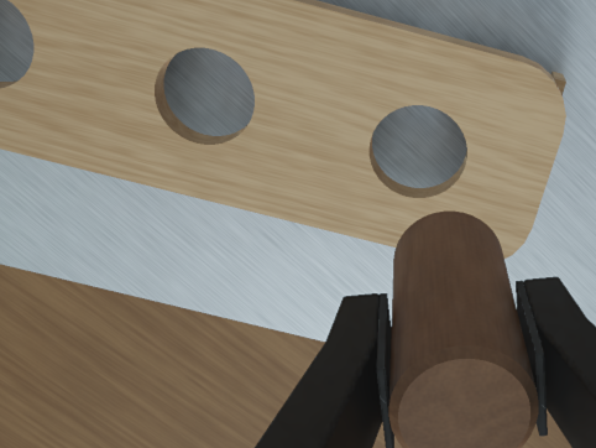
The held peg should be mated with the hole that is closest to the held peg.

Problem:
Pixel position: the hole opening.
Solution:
(418, 152)
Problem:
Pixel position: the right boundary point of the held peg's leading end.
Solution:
(495, 261)
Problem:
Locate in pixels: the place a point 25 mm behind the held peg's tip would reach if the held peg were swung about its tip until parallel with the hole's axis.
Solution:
(445, 318)
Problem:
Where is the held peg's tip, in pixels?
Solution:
(448, 258)
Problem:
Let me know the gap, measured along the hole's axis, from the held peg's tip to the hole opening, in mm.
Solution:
44 mm
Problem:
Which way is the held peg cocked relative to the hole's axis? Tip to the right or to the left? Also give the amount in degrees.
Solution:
left, 3.6°
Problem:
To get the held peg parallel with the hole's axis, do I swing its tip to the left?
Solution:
no
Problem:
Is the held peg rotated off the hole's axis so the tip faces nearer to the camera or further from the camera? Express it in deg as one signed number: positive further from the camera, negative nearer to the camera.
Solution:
0.8
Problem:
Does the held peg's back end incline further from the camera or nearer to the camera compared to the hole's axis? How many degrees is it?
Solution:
nearer, 0.8°
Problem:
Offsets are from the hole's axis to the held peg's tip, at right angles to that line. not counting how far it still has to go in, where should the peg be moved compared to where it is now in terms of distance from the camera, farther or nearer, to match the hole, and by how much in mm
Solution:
nearer, 8 mm
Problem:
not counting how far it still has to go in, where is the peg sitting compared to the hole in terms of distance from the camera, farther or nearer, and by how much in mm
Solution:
farther, 8 mm
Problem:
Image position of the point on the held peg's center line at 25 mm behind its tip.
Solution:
(454, 317)
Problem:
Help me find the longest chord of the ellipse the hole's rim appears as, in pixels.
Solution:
98 px
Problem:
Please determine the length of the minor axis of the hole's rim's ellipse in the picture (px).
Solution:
92 px
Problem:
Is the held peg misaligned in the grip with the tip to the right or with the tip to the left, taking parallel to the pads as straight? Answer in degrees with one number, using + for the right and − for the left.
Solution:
0.4
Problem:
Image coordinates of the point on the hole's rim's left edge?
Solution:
(369, 147)
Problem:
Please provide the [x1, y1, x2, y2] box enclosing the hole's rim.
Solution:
[369, 105, 467, 197]
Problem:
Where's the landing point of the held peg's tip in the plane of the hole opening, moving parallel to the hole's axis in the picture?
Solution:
(451, 184)
